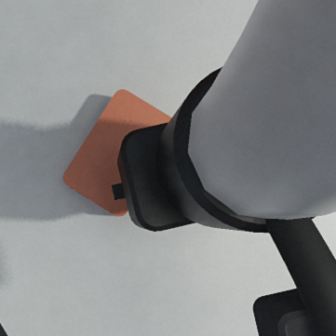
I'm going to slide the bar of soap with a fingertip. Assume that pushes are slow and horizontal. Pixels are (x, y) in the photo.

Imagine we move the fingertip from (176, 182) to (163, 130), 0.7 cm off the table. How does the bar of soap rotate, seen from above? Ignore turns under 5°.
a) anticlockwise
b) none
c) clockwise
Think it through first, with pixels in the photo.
In the photo, it goes mostly up.
The center of mass is at (120, 154).
The push's line passes right of the center of mass.
Pushing up, right of the center of mass, turns it counterclockwise.
Answer: a
